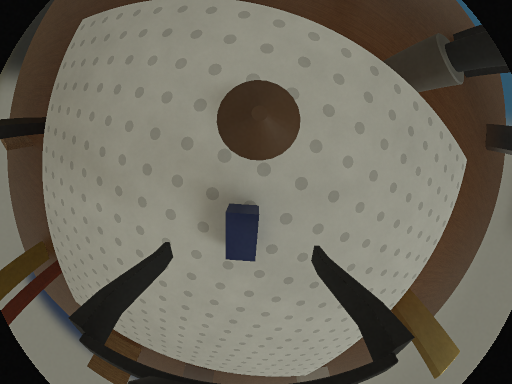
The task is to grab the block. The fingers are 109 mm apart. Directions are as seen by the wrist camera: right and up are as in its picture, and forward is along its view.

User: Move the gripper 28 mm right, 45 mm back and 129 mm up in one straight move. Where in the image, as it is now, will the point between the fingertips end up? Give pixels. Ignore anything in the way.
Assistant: (283, 48)

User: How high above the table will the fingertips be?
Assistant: 54 mm

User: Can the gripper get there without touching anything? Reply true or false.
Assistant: true

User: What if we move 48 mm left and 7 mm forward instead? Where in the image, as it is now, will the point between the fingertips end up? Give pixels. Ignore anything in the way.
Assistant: (182, 248)

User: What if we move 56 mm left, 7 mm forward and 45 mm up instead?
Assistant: (171, 193)

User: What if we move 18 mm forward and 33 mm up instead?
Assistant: (241, 208)

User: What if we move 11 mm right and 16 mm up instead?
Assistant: (254, 233)
